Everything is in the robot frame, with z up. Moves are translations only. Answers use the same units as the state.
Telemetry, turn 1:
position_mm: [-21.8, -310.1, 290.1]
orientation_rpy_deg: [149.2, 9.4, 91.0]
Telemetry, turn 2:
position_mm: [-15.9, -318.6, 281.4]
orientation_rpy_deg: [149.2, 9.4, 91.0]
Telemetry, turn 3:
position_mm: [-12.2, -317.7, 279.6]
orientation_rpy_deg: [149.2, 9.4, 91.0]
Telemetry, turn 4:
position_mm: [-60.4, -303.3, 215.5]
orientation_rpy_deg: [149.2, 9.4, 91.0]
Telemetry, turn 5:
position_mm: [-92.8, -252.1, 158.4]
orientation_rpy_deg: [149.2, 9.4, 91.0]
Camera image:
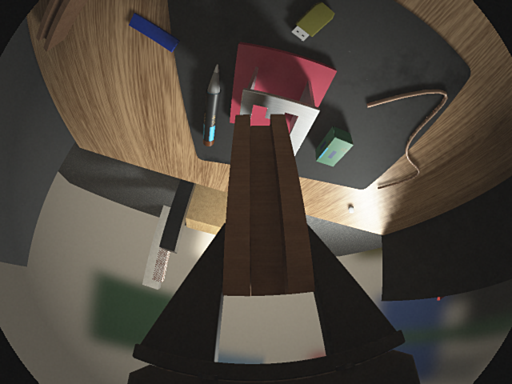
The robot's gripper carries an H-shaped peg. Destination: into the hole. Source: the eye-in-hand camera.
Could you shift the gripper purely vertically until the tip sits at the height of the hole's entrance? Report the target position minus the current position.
[0.0, 0.0, -13.3]
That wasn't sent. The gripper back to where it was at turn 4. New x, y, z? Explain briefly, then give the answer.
Now at [-92.8, -252.1, 158.4]
Move by [32.4, -51.2, 57.1]
x: -92.8 + 32.4 = -60.4
y: -252.1 - 51.2 = -303.3
z: 158.4 + 57.1 = 215.5
Answer: [-60.4, -303.3, 215.5]
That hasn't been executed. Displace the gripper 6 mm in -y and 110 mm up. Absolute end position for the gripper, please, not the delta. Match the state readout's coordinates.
[-92.8, -258.1, 268.4]
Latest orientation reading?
[149.2, 9.4, 91.0]
